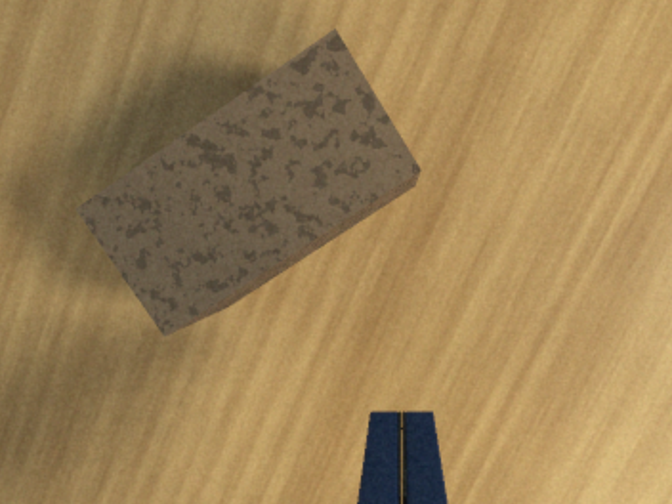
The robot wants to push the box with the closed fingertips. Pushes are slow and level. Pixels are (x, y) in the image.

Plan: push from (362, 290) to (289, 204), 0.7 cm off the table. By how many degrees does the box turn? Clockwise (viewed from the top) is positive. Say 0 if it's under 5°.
0
